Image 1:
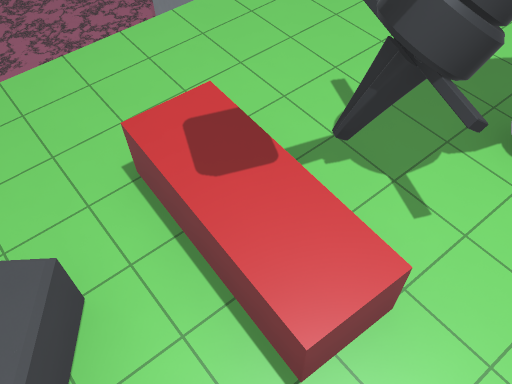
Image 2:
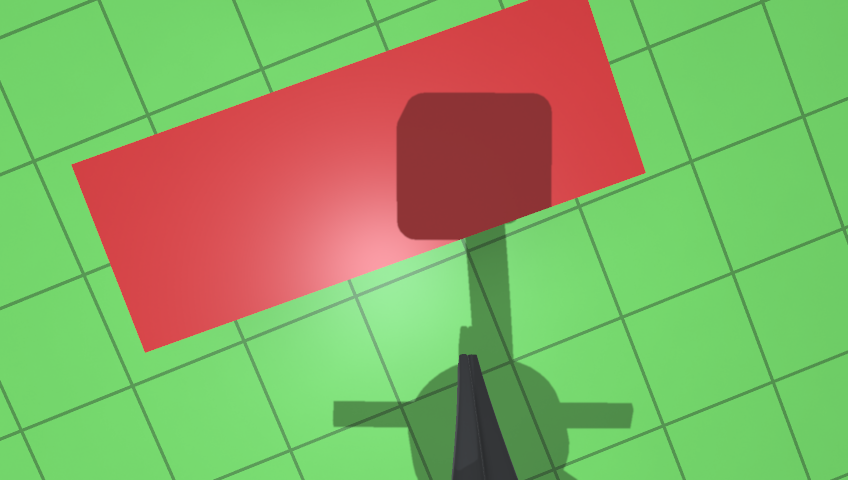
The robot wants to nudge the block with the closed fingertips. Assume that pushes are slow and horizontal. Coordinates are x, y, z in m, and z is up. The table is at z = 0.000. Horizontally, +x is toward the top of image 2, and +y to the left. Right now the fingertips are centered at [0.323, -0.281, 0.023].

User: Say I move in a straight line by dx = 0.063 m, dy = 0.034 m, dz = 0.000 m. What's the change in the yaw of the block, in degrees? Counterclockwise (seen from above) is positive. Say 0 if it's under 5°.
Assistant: 0
